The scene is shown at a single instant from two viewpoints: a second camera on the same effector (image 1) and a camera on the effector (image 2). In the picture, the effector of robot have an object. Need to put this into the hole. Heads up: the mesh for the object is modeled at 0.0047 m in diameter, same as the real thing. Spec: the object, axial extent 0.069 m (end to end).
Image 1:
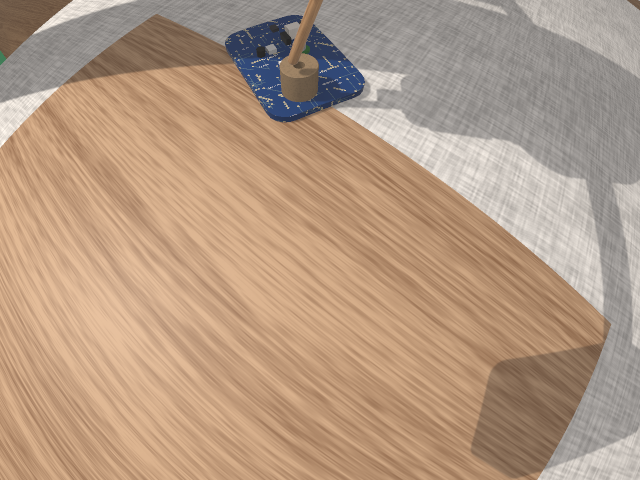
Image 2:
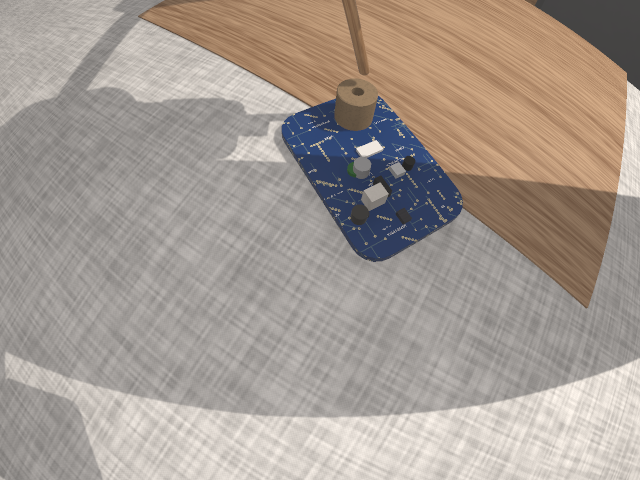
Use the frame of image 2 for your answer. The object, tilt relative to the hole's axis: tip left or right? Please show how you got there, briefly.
Tip at (365, 74)
30 mm back along its center line: (352, 15)
If it were straight, that would be at (375, 15)
The difference has a component of 23.1 px left
At about 2.76 px/mm, that's 23.1 / 2.76 = 8.4 mm
Its upper end leans asin(8.4 / 30) = 16° that way, so its tip points right
=> Right

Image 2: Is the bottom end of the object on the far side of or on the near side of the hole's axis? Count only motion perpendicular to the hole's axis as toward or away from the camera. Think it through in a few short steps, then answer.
Image 2: tip at (365, 74), hole at (357, 91)
Image 1: tip at (291, 63), hole at (299, 64)
Let g be the gap along the axis, d the offset away from image 2's camera, and s the offset to the right in image 2
s ≈ 1.9 mm
In image 2 it looks 7.8 mm out along the axis: 0.74 g + 0.67 d - 0.01 s = 7.8
In image 1 it looks 0.6 mm out along the axis: 0.76 g - 0.64 d + 0.15 s = 0.6
Solving: g = 5.3 mm, d = 5.8 mm
=> Far side
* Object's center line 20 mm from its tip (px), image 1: (305, 28)
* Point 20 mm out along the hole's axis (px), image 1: (298, 29)
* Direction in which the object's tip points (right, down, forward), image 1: [-0.33, 0.33, 0.89]
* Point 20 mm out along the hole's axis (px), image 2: (363, 54)
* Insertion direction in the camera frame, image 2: [-0.05, 0.40, 0.92]
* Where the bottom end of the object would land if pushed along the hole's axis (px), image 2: (363, 83)
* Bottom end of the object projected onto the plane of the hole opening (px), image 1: (292, 72)

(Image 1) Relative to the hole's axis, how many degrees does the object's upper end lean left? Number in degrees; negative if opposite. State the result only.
-16

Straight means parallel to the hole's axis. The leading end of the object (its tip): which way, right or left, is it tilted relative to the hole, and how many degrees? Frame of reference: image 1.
Left, 16°
